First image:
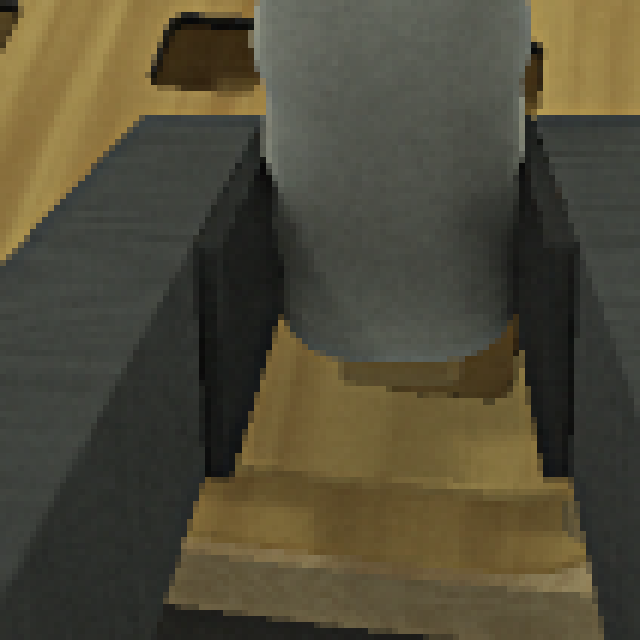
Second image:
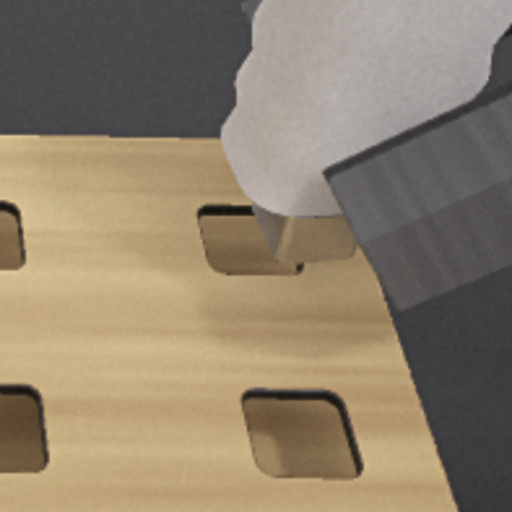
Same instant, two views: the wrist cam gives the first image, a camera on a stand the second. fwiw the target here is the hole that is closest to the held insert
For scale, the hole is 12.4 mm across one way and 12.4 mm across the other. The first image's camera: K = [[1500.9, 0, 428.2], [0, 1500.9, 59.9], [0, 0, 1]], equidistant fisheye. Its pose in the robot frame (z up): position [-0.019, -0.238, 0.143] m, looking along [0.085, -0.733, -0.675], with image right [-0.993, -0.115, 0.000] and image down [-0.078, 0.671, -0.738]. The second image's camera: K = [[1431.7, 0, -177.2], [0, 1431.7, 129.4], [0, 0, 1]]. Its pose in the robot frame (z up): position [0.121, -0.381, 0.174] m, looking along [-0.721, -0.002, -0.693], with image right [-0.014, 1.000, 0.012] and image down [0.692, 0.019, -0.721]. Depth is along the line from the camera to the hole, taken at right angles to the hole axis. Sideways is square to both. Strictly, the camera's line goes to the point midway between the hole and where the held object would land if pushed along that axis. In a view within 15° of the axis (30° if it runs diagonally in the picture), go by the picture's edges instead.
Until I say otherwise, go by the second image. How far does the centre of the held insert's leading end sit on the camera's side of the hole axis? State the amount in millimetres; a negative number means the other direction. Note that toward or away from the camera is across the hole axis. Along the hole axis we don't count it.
1.6

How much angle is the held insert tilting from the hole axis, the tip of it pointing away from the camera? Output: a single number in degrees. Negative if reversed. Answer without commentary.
0

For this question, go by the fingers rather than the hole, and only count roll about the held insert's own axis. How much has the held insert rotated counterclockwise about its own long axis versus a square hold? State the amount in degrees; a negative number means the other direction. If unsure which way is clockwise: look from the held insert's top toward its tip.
0
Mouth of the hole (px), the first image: (450, 340)
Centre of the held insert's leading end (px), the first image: (401, 338)
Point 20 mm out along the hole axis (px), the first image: (452, 199)
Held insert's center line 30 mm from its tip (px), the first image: (395, 98)
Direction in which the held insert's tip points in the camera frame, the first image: [0.00, 0.74, 0.68]
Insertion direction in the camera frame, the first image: [0.00, 0.74, 0.68]
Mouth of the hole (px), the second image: (249, 239)
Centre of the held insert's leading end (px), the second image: (301, 232)
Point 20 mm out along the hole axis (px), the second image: (283, 134)
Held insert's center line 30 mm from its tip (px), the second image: (363, 60)
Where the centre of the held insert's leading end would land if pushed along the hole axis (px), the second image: (290, 262)
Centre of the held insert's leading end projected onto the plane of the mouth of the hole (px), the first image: (401, 377)
